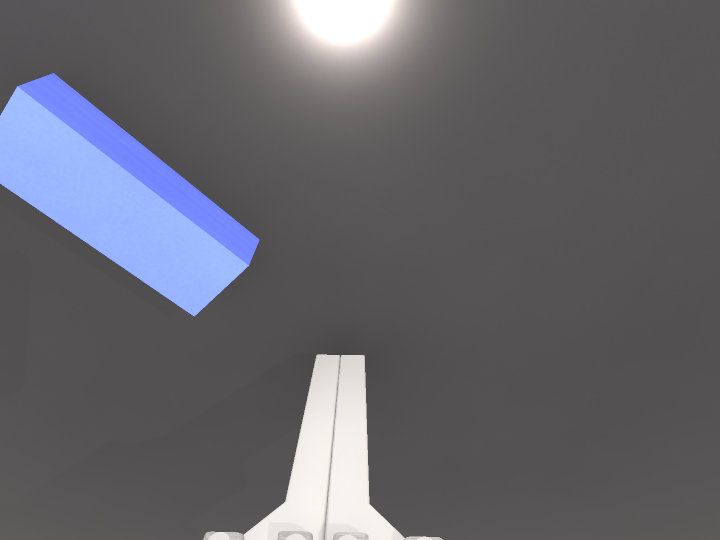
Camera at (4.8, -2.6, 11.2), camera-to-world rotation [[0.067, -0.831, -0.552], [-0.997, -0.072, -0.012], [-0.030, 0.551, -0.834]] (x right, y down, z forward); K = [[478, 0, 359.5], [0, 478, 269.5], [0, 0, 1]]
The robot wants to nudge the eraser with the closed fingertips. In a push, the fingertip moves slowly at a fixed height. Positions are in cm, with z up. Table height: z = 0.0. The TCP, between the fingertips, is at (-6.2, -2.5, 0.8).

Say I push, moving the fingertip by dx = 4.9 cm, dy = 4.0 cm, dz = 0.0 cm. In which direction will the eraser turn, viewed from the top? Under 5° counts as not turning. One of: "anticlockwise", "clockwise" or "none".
anticlockwise

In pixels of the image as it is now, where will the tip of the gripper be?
(190, 229)
